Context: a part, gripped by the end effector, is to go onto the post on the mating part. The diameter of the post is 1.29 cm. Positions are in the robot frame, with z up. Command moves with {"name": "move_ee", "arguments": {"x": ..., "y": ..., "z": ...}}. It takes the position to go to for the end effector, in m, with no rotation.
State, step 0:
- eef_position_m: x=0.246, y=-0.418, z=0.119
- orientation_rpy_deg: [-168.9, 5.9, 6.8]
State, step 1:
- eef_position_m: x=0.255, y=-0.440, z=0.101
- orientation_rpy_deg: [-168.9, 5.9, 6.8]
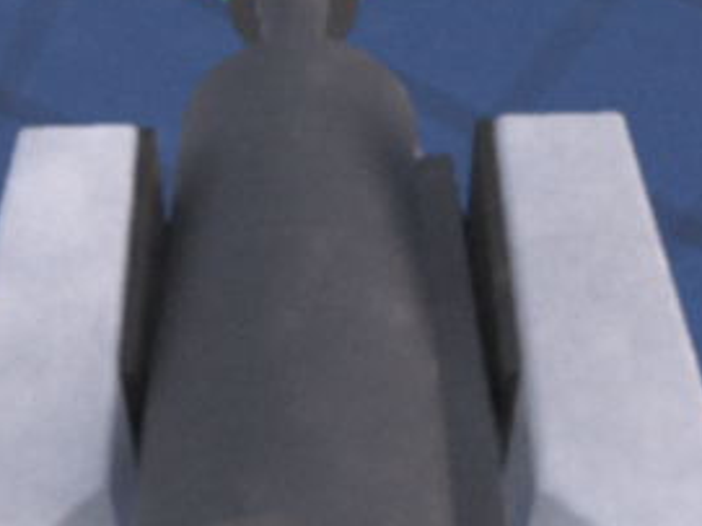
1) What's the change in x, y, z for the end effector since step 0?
x=0.009, y=-0.022, z=-0.018
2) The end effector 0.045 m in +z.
{"name": "move_ee", "arguments": {"x": 0.255, "y": -0.440, "z": 0.146}}
